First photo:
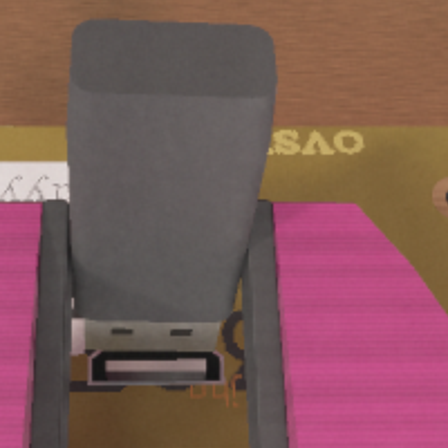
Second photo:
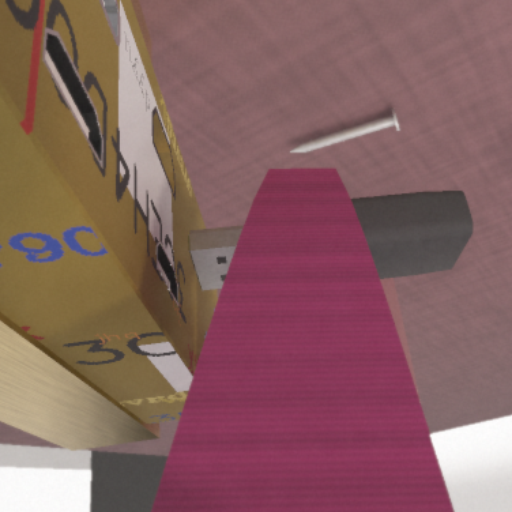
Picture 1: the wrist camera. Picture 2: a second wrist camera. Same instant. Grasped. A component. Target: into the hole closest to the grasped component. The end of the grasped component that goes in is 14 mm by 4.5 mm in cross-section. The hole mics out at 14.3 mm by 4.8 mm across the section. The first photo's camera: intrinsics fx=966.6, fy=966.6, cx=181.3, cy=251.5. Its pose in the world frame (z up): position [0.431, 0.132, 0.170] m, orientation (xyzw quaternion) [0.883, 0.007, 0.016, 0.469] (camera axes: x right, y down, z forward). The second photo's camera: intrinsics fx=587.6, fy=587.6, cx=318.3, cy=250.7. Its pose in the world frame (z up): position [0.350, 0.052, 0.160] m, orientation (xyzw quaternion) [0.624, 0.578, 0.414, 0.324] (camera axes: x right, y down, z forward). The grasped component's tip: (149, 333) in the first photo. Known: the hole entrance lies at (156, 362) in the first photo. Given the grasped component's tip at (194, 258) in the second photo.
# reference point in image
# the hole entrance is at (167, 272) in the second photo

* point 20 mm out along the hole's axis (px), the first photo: (157, 264)
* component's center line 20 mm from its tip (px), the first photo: (159, 226)
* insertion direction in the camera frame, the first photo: [-0.03, 0.56, 0.83]
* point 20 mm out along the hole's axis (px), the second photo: (298, 255)
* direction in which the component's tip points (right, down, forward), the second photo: [-0.99, 0.10, -0.11]
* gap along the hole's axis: 4.2 mm
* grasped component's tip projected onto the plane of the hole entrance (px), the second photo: (166, 262)
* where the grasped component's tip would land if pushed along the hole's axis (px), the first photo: (149, 351)
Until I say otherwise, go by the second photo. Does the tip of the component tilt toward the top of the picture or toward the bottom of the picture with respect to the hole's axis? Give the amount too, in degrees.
1° up
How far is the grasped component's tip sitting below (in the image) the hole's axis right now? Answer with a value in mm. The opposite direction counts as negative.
-1.5
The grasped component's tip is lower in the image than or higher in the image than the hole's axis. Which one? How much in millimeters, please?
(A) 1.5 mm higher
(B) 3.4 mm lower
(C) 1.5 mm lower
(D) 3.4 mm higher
A
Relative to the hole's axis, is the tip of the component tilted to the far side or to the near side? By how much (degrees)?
2° to the near side
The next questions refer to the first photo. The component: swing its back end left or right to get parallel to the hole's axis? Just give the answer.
left
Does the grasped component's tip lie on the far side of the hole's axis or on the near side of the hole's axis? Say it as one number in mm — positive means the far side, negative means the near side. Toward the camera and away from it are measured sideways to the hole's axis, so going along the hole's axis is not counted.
1.3
